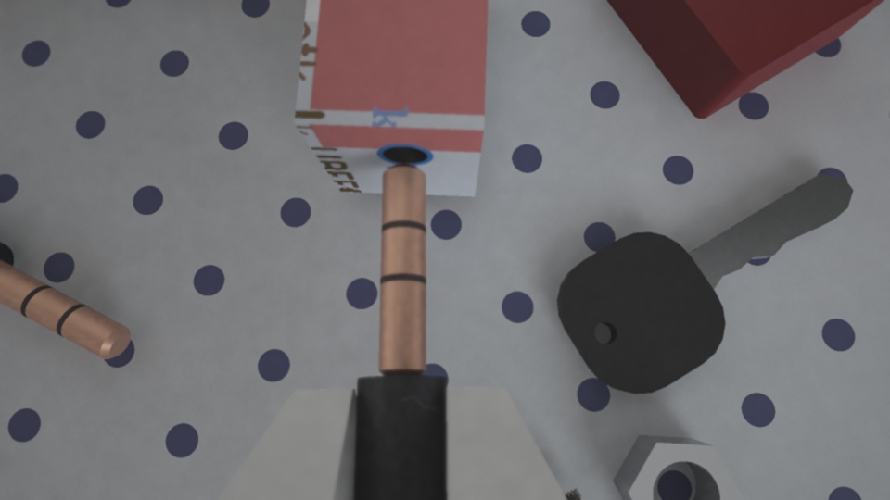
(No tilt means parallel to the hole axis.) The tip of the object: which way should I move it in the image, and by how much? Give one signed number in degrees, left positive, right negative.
-3°
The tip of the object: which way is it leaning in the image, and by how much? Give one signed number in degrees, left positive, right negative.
3°
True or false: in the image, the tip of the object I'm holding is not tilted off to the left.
False
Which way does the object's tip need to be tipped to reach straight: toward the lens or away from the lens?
Toward the lens, by 6°.
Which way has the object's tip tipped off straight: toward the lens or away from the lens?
Away from the lens, by 6°.
